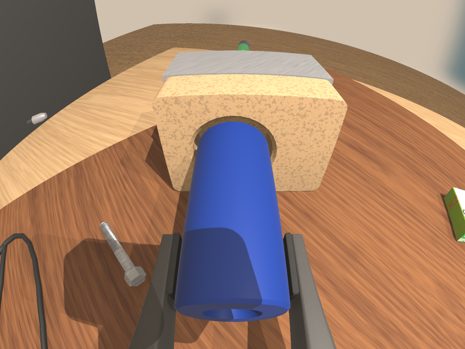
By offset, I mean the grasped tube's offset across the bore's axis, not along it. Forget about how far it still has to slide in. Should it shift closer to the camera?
No
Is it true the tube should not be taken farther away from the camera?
No
